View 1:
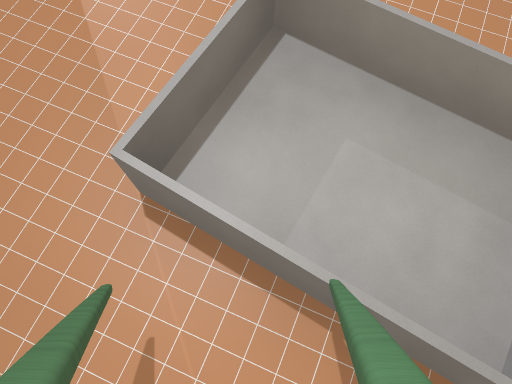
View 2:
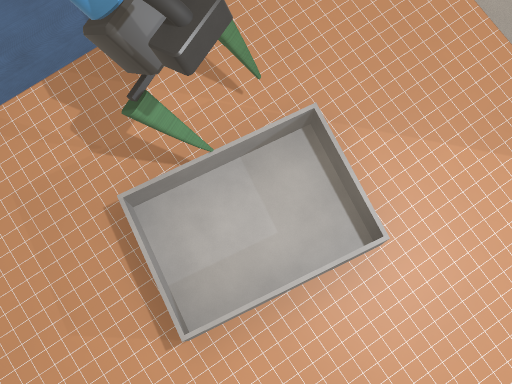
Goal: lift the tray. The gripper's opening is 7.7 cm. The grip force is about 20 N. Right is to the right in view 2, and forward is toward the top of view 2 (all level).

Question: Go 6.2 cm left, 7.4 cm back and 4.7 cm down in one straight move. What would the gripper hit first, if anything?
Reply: The tray
